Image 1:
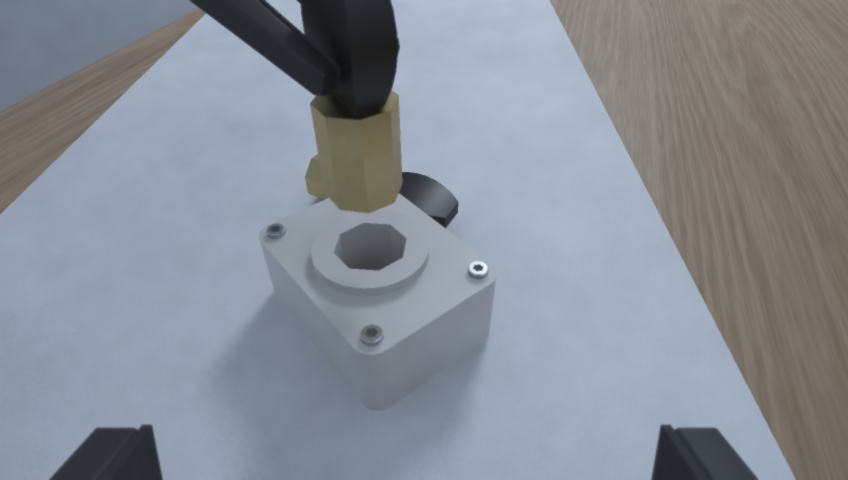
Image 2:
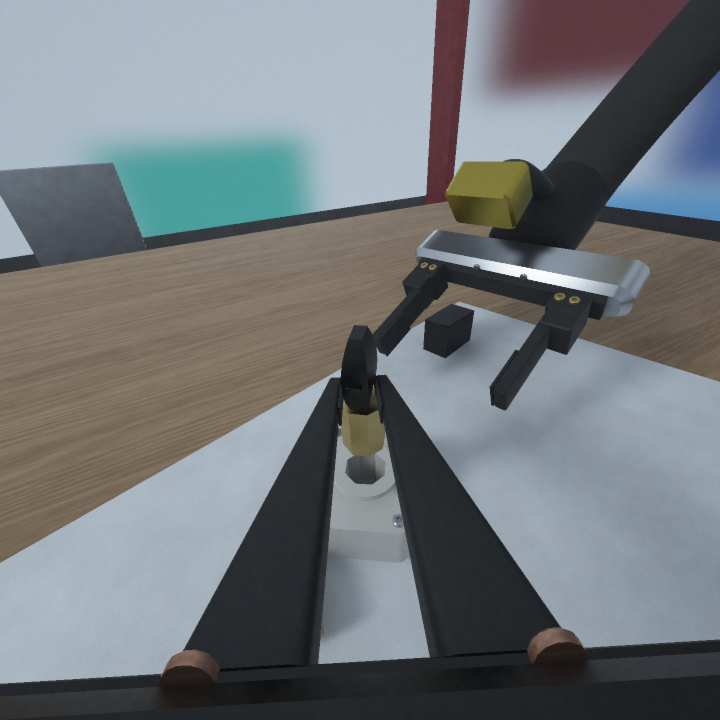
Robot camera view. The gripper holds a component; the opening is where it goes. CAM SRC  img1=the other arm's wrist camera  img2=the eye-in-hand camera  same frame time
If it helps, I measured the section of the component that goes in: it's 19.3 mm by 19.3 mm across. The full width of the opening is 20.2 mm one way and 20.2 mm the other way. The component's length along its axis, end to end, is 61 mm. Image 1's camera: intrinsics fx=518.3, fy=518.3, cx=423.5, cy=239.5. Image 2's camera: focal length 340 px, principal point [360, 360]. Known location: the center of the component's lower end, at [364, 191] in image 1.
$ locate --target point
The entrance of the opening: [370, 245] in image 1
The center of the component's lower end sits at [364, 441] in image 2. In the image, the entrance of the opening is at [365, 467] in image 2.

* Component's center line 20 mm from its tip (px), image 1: [357, 123]
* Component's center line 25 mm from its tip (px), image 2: [362, 402]
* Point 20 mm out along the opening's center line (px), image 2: [363, 440]
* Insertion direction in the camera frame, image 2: [0.05, 0.83, 0.56]
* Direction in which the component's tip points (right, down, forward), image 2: [0.05, 0.83, 0.56]
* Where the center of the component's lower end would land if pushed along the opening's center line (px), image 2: [365, 467]
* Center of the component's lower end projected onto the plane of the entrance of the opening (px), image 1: [369, 245]
